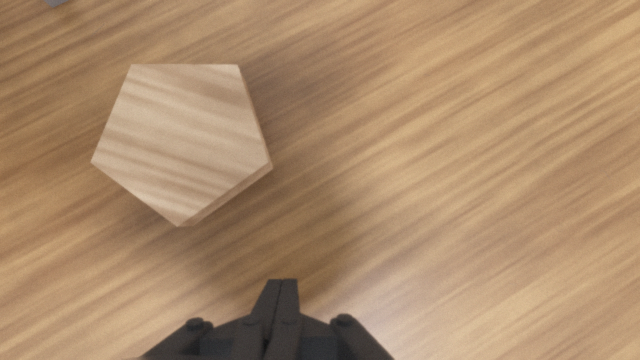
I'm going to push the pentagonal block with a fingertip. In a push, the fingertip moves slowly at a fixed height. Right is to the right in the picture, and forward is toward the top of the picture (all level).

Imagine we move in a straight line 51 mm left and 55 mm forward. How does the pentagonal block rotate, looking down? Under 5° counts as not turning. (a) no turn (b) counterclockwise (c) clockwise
c

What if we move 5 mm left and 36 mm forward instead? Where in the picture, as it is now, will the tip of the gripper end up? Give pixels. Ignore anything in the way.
(271, 208)
